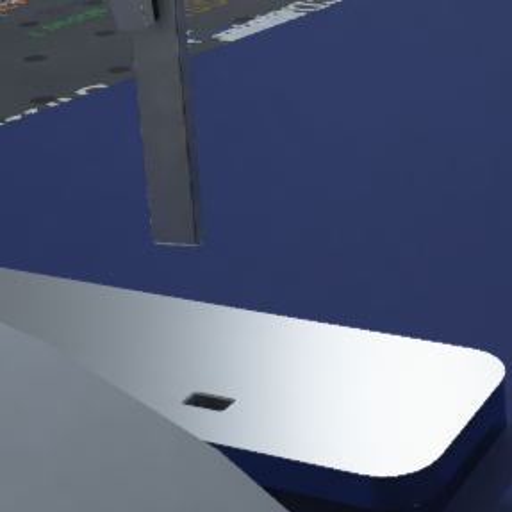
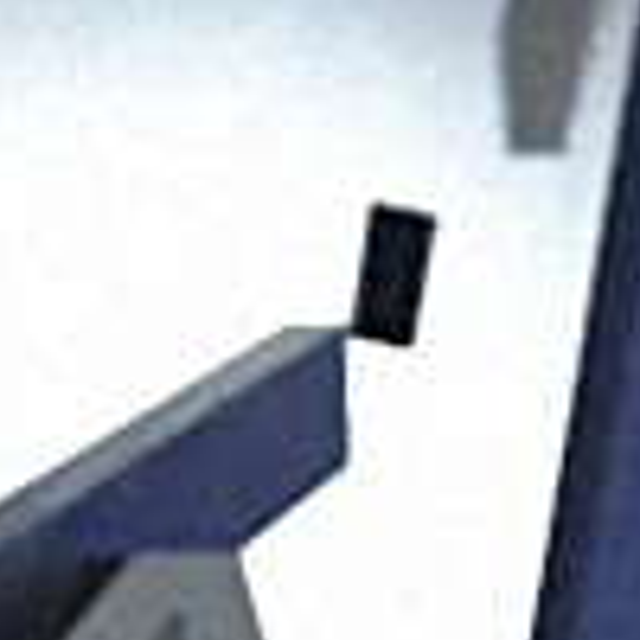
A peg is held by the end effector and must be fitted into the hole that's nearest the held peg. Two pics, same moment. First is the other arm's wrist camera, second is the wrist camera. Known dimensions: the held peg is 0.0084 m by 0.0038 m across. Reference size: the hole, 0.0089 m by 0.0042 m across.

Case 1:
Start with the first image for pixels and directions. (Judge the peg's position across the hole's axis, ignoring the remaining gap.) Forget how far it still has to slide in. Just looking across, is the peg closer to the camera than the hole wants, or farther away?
closer

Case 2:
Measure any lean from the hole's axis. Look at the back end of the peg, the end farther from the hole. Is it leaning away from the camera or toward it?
Away

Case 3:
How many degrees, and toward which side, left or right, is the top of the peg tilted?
5 degrees, right

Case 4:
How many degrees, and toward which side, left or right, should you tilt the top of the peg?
5 degrees, left

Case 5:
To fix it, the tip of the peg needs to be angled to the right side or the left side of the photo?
It needs to be angled to the right side.
